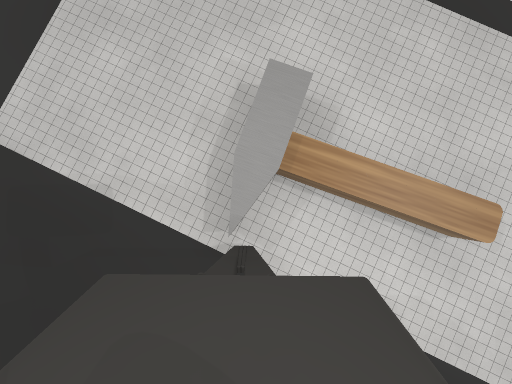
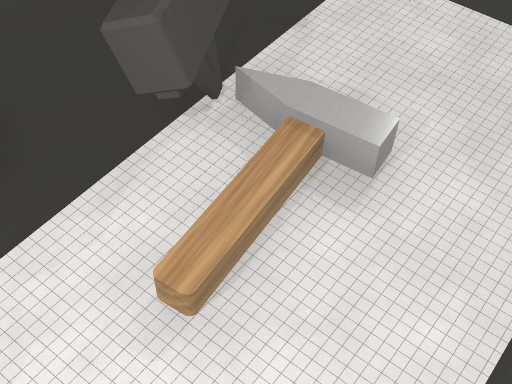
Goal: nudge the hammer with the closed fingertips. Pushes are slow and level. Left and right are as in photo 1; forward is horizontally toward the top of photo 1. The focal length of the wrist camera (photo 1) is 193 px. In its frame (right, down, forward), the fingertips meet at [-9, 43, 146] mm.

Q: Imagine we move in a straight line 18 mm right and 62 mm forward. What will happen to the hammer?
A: It slides, and turns clockwise by about 15° (seen from above).
